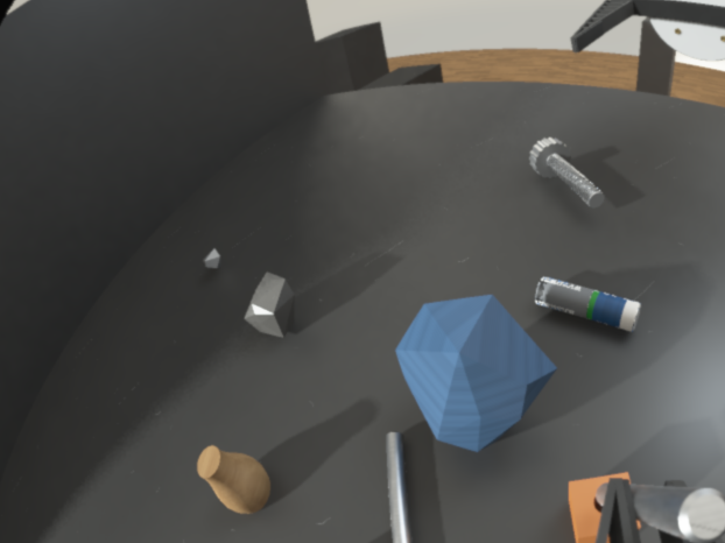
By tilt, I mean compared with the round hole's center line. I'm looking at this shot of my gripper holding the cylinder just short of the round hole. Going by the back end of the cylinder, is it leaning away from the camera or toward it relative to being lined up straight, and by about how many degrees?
Toward the camera, 17°
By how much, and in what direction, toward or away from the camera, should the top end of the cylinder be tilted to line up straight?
17° away from the camera
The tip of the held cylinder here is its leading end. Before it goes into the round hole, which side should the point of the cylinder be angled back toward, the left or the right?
It should be angled back toward the right.
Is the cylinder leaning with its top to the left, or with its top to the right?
Top to the right
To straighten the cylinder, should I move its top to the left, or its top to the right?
Top to the left
